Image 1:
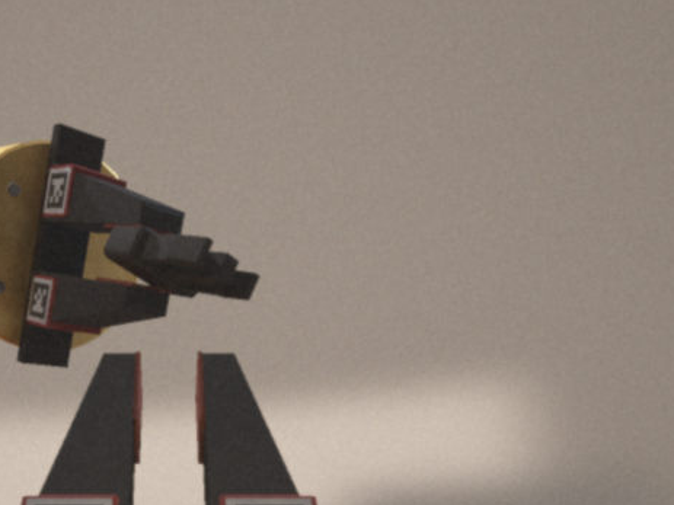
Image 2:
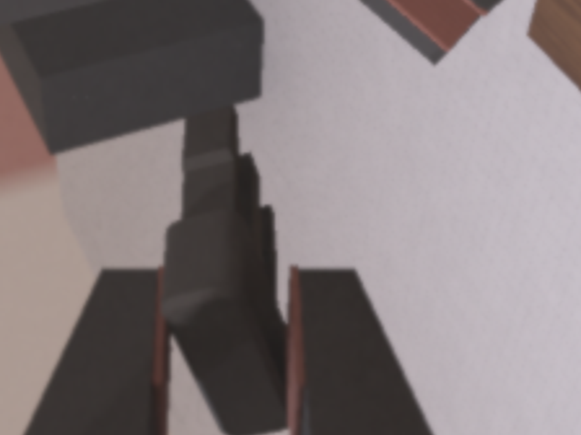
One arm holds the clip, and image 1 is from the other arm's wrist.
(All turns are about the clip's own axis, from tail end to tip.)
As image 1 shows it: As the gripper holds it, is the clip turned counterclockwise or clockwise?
clockwise
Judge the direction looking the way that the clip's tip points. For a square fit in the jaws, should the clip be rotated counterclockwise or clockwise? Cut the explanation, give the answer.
clockwise
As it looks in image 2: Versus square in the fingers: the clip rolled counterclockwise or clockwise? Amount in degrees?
17° counterclockwise
